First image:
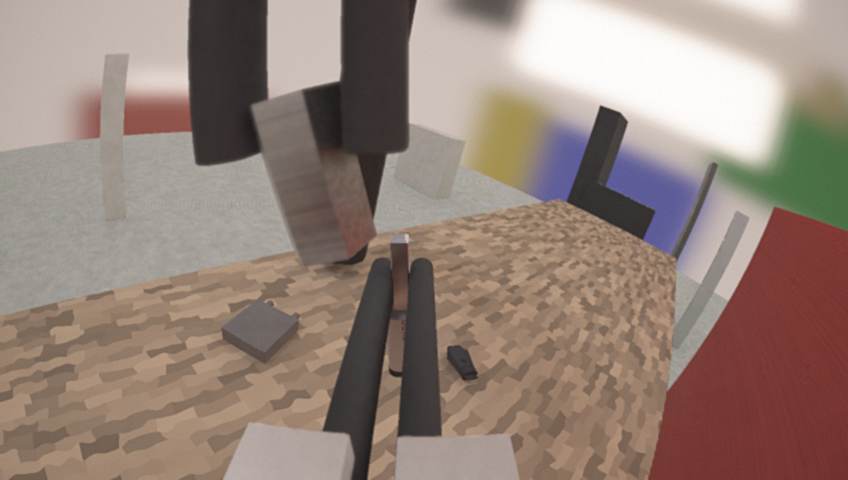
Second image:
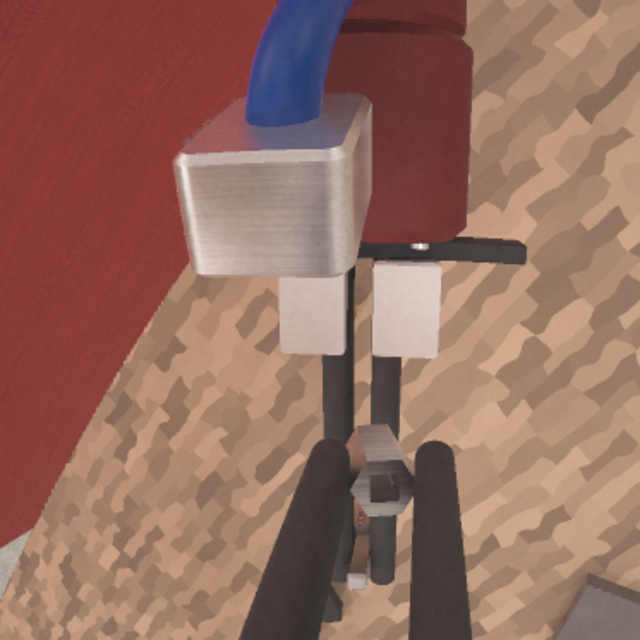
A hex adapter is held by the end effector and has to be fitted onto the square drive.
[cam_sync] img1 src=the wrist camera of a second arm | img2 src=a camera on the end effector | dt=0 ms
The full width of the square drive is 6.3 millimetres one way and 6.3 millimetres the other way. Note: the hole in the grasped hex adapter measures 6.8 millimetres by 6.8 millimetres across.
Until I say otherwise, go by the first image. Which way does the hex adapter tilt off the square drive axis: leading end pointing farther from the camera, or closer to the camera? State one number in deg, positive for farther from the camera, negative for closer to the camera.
-2
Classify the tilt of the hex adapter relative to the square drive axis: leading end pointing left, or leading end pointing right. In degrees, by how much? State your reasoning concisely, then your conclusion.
Leading end at (334, 244)
20 mm back along its center line: (301, 130)
If it were straight, that would be at (322, 127)
The difference has a component of 22.7 px left
At about 6.37 px/mm, that's 22.7 / 6.37 = 3.6 mm
Its rear end leans asin(3.6 / 20) = 10° that way, so its leading end points right
=> 10° right
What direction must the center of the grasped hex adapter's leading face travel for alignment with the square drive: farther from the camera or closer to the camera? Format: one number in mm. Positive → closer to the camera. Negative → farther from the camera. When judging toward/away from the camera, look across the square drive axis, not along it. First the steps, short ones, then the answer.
The first image: leading end at (334, 244), square drive at (399, 236)
The second image: leading end at (372, 448), square drive at (356, 583)
Let g be the gap along the axis, d the offset away from the first image's camera, and s the offset to the right in the first image
s ≈ -15.1 mm
In the first image it looks -1.1 mm out along the axis: 0.9 g + 0.44 d + 0.03 s = -1.1
In the second image it looks -35.0 mm out along the axis: 0.54 g + 0.81 d + 0.25 s = -35.0
Solving: g = 26.9 mm, d = -56.5 mm
=> -56.5
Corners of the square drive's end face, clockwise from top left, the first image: (392, 232), (407, 232), (406, 239), (391, 239)
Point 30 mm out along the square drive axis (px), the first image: (396, 151)
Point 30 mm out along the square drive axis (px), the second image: (347, 635)
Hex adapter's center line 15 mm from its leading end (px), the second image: (378, 470)
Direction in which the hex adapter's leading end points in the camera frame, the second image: [-0.16, -0.28, 0.95]
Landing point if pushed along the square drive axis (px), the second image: (379, 418)
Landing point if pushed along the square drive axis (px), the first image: (352, 358)
